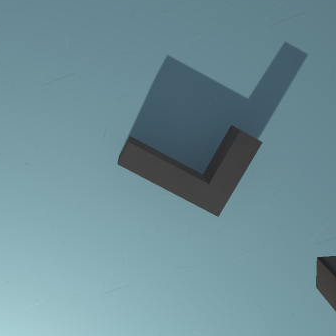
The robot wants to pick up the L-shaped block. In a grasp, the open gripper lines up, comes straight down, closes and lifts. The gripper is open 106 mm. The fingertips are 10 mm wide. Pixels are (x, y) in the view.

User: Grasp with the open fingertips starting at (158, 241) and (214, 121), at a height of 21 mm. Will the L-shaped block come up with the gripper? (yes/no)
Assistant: yes
